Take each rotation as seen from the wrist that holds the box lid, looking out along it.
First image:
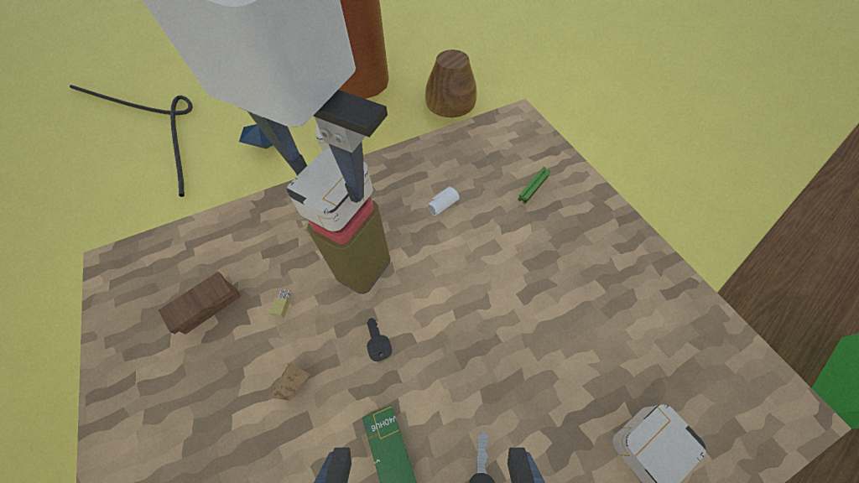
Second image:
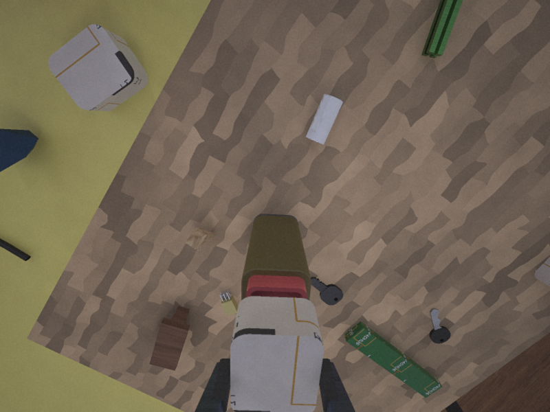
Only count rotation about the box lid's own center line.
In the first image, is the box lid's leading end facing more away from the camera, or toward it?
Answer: away
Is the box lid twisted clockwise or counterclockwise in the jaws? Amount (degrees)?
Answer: 3° clockwise
